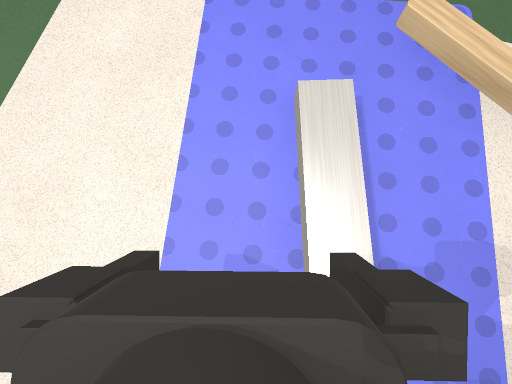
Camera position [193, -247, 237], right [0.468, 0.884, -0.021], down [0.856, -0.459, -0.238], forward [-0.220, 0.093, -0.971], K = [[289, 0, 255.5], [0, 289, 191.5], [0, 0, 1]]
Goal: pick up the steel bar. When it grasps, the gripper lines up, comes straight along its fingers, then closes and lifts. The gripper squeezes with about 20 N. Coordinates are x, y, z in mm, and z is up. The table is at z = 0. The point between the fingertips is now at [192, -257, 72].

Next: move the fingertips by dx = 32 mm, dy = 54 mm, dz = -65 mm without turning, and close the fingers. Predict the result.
It swings in the fingers, since they grip too far from its center of mass.
